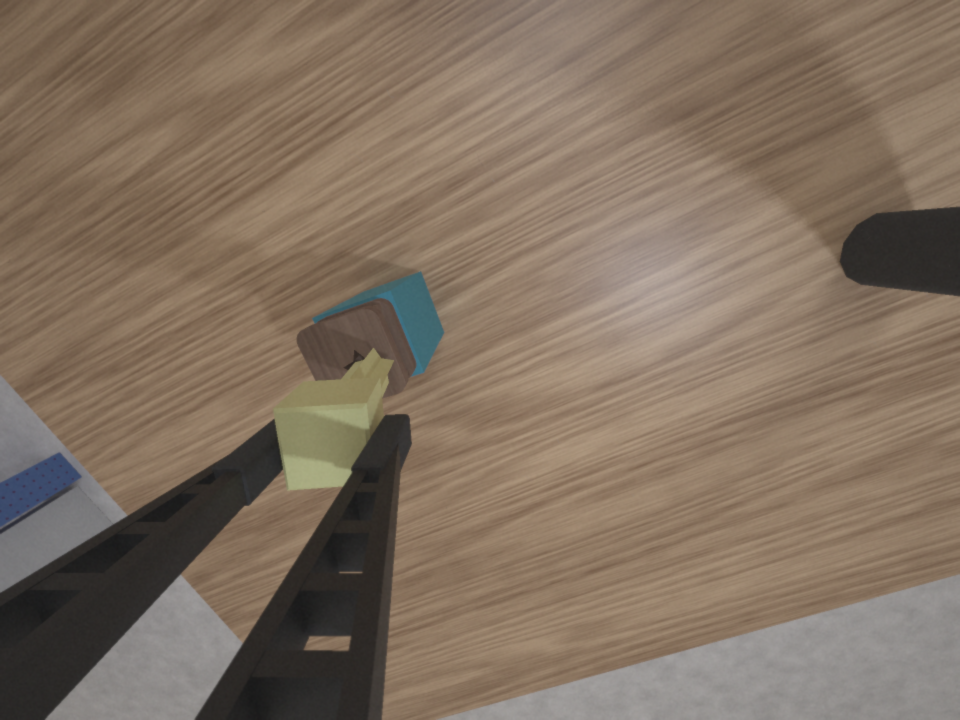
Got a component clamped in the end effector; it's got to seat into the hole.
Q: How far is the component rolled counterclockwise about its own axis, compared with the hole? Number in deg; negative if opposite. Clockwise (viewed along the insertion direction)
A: -17
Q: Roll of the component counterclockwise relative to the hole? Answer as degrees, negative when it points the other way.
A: -17
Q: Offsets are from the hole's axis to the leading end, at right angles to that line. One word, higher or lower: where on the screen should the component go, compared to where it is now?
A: lower
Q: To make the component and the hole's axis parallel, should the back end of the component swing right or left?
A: left
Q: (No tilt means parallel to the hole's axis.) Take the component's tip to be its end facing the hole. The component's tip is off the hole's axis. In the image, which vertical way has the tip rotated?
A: Down
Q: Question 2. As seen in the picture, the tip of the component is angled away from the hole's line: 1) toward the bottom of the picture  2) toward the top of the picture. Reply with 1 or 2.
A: 1
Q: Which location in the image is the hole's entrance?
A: [362, 367]
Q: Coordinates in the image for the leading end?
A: [375, 367]
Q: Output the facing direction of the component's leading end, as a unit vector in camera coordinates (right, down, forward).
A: [-0.08, -0.25, 0.96]
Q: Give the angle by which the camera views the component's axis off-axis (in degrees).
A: 17°
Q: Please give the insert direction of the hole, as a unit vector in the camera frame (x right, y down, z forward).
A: [0.05, -0.33, 0.94]
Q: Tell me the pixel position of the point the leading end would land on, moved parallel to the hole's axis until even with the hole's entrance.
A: [379, 362]
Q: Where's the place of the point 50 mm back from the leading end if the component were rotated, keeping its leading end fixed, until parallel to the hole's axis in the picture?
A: [333, 416]
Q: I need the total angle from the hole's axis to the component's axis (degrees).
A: 9°
